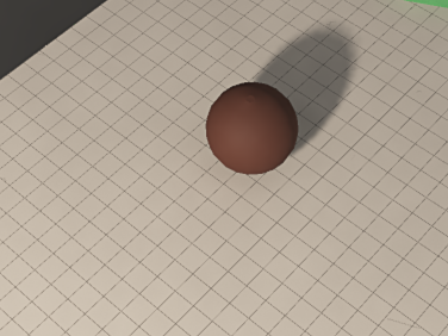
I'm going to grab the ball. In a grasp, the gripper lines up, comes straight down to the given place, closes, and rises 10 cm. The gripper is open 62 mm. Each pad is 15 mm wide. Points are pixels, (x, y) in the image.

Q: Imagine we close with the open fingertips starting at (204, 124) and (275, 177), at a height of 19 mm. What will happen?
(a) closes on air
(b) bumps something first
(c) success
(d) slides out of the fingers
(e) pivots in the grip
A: c
